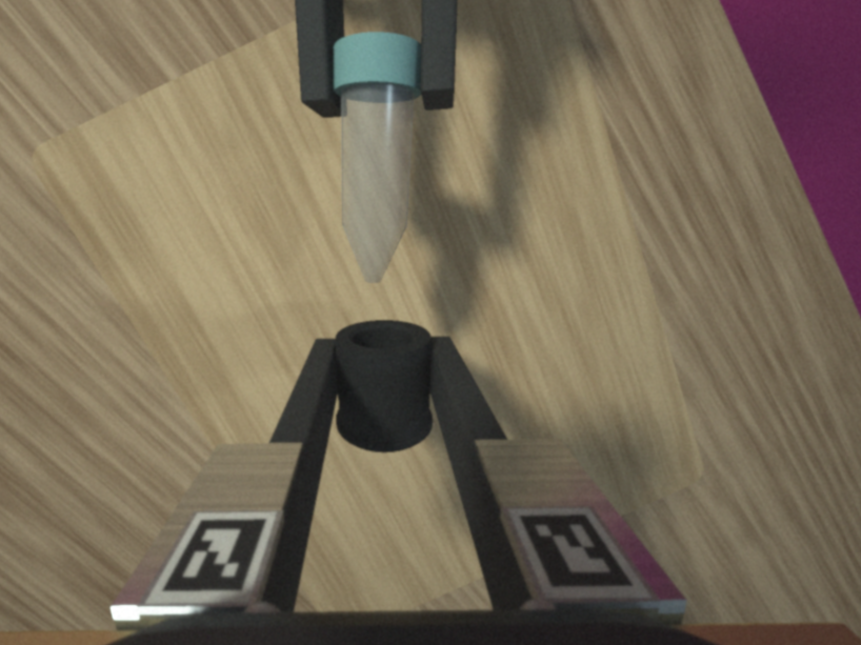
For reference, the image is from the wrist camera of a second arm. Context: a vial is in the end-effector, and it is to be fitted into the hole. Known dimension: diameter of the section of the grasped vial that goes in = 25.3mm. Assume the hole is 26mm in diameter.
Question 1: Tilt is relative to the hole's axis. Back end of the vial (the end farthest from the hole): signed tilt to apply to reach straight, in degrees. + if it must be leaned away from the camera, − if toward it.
4°
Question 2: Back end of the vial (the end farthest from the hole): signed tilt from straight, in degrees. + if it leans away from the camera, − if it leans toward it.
-4°
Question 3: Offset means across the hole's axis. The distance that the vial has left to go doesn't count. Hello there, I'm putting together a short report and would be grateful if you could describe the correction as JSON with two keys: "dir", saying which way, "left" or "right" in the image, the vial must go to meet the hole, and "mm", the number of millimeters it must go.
{"dir": "right", "mm": 3.8}
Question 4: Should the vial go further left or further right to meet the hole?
right
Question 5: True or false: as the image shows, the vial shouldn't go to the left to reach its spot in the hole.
True
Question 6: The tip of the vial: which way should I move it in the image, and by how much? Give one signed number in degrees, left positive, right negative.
-3°
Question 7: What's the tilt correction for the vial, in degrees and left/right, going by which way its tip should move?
3° right
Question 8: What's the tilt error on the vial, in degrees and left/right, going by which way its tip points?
3° left
